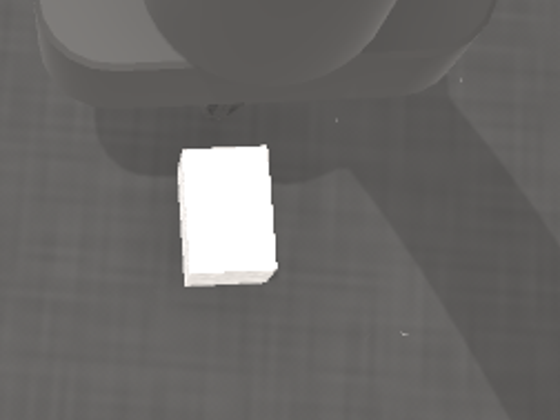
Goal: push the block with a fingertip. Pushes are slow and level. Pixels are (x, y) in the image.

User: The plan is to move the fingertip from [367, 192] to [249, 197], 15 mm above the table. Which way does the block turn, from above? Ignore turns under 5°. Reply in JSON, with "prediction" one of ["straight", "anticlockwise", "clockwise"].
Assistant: {"prediction": "anticlockwise"}
